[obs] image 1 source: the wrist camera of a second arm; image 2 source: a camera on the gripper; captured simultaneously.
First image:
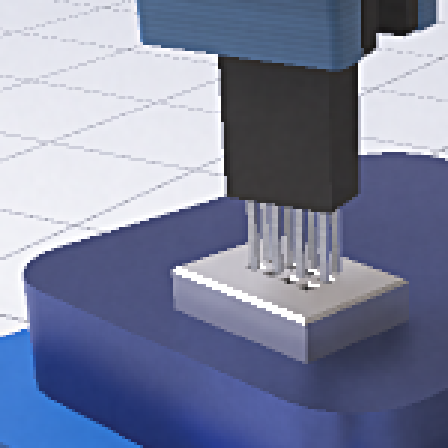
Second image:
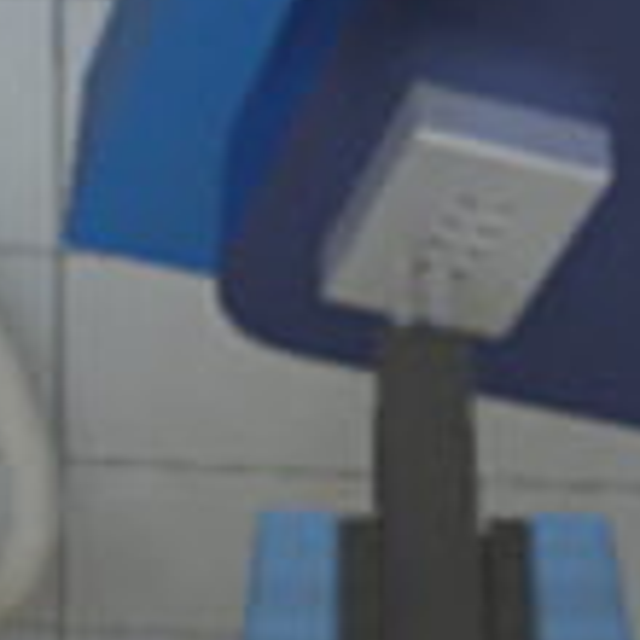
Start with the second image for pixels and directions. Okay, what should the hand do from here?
Roll the grasped plug 19 degrees clockwise, as seen from its tail end. Move the grasped plug 3.3 mm right and 2.2 mm towards the camera. Then slide it straight in.

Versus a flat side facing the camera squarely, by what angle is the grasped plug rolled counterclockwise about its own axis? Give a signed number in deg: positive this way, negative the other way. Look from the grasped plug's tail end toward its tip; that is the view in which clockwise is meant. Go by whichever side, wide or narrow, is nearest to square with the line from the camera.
-4
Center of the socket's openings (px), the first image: (290, 272)
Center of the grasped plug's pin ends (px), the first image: (296, 269)
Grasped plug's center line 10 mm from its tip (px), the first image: (292, 171)
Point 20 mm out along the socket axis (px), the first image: (283, 77)
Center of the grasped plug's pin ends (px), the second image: (417, 285)
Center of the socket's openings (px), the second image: (462, 242)
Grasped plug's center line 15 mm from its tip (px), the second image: (423, 472)
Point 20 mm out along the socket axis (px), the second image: (476, 494)
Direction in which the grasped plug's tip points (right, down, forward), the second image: [0.00, -0.65, 0.76]
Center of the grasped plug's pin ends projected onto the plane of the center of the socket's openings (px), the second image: (416, 263)
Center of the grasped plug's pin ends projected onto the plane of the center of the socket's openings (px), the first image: (296, 287)
